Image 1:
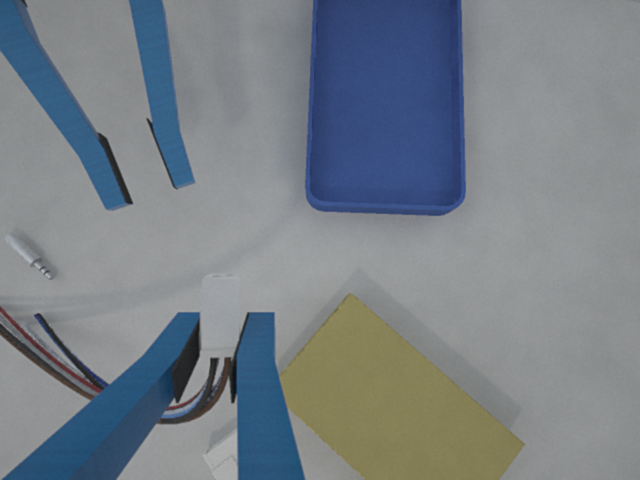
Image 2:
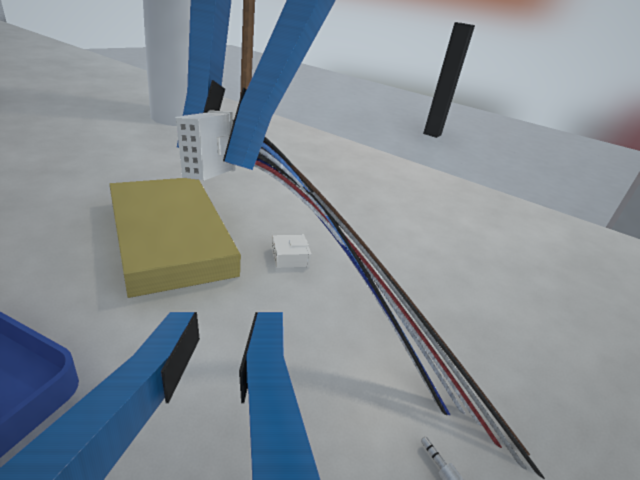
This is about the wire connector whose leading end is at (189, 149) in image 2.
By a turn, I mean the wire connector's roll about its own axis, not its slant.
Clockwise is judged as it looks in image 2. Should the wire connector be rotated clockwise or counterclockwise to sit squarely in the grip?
clockwise
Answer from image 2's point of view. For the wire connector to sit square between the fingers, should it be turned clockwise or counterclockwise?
clockwise
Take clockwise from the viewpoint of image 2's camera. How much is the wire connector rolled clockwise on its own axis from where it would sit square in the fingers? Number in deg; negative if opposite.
-9.4
